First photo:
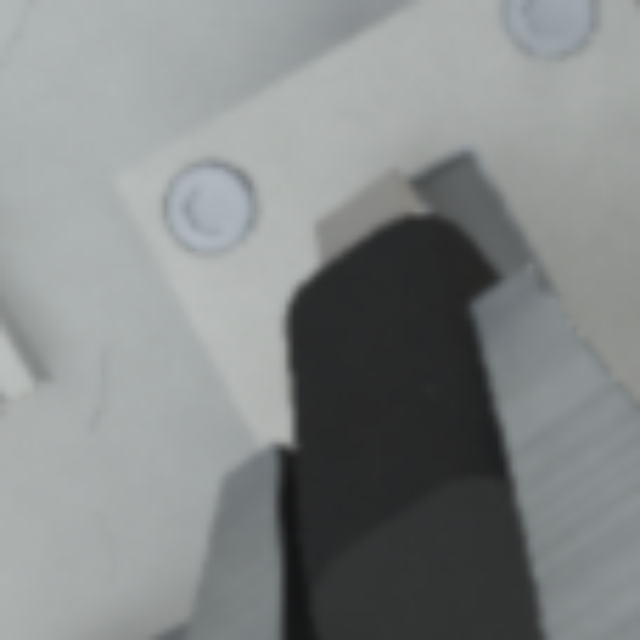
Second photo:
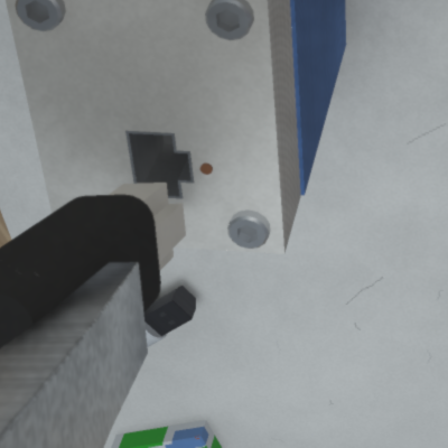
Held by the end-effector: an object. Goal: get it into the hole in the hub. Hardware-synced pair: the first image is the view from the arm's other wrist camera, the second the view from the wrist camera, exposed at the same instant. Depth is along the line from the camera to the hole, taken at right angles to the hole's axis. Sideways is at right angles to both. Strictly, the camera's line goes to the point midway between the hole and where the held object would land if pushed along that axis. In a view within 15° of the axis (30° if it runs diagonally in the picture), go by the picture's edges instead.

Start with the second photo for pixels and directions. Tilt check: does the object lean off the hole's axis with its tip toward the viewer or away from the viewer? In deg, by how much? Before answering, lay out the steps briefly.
Tip at [149, 219]
30 mm back along its center line: [67, 291]
If it were straight, that would be at [79, 366]
The difference has a component of 52.3 px toward the viewer
At about 5.61 px/mm, that's 52.3 / 5.61 = 9.3 mm
Its tail end leans asin(9.3 / 30) = 18° that way, so its tip points away from the viewer
So: 18° away
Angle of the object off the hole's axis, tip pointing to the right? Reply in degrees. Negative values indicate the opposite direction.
10
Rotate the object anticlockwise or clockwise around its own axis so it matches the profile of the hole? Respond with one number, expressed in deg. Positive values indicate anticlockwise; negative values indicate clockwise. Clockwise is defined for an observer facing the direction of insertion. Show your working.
Across its tip, its midline runs from [145, 182] to [153, 256]
Matched to the hole, that would run from [149, 182] to [149, 256]
So it's rolled about 5° anticlockwise
So: -5
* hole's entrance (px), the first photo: [468, 246]
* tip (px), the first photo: [405, 259]
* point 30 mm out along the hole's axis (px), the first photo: [416, 270]
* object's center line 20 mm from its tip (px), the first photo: [430, 379]
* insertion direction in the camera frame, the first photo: [0.20, 0.07, 0.98]
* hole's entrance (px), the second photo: [154, 165]
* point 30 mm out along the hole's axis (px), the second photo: [91, 291]
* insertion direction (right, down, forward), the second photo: [0.07, -0.53, 0.85]
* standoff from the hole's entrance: 12.5 mm
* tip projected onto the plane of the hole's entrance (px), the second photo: [172, 172]
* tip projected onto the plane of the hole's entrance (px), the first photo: [427, 250]
